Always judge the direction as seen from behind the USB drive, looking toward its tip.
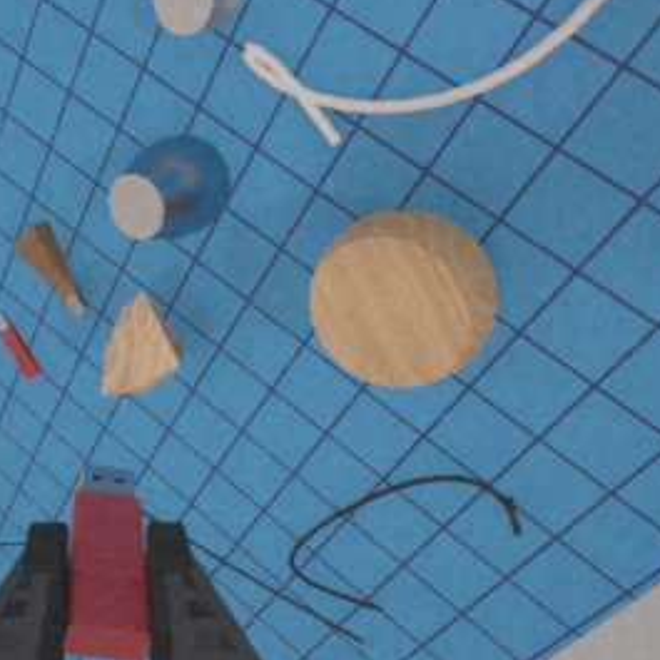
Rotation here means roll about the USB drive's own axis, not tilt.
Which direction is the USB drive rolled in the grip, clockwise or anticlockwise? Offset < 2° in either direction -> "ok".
Clockwise
